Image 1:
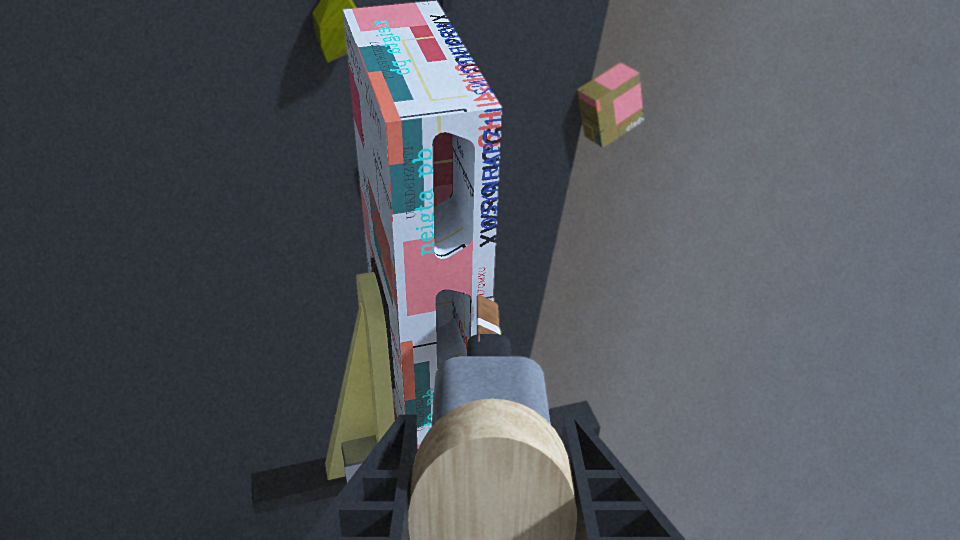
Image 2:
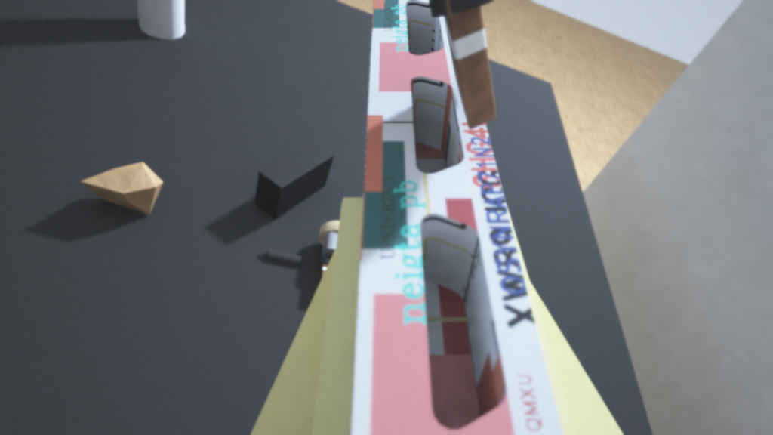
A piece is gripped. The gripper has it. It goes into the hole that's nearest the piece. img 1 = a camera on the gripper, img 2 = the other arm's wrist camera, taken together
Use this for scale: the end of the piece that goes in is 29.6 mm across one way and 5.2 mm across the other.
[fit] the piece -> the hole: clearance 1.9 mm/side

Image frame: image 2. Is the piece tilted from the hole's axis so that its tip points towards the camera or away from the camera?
Towards
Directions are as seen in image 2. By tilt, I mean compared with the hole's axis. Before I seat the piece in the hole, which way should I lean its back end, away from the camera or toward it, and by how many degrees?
Toward the camera, by 11 degrees.
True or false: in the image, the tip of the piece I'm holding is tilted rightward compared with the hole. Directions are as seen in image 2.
True
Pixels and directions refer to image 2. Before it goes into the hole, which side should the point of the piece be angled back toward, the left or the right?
It should be angled back toward the left.
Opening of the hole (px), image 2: [435, 119]
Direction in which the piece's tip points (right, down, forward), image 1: [0.00, -0.46, 0.89]
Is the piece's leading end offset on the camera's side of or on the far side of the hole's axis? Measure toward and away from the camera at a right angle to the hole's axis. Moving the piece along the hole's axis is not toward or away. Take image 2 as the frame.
Far side
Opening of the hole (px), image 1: [453, 336]
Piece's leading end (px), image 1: [486, 343]
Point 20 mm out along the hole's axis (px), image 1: [475, 396]
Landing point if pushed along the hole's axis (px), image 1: [481, 330]
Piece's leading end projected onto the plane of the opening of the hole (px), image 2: [471, 118]
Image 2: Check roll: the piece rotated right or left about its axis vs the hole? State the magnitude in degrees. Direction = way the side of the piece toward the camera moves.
Left, 1°
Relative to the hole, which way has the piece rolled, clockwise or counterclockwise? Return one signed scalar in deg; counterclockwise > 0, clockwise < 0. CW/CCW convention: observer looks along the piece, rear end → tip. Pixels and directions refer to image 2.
-1
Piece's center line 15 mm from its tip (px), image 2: [460, 18]
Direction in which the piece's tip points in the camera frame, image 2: [0.27, 0.81, 0.53]
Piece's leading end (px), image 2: [474, 98]
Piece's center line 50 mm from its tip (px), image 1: [491, 486]
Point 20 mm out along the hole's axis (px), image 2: [444, 19]
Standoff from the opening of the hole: 4.6 mm
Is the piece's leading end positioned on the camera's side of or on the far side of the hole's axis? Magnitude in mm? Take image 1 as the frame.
Far side, 1.8 mm
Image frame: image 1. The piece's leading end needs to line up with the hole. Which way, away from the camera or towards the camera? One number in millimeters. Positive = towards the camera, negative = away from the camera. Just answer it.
+1.8
